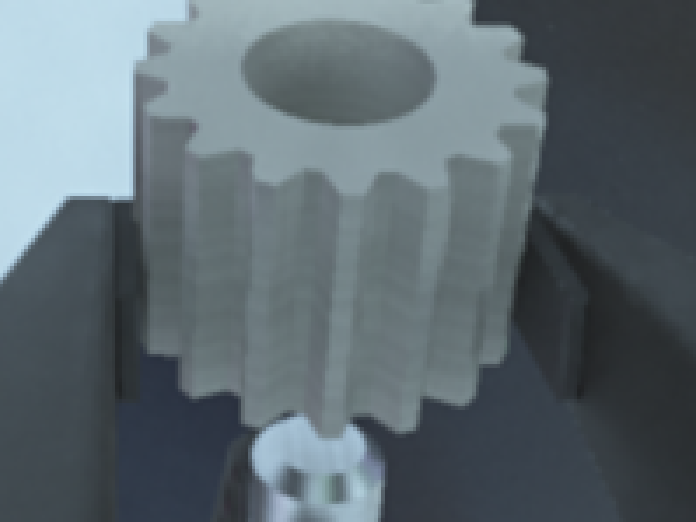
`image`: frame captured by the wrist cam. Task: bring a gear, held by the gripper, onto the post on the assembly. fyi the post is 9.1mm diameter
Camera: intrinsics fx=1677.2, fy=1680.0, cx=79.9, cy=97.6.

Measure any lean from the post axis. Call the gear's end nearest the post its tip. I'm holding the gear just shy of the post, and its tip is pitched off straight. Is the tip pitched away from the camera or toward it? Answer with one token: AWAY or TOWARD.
AWAY
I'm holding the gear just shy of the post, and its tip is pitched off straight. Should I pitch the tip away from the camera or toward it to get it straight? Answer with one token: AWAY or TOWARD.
TOWARD
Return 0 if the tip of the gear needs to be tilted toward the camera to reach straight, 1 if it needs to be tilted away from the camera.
0
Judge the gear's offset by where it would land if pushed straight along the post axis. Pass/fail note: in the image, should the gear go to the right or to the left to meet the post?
To the right
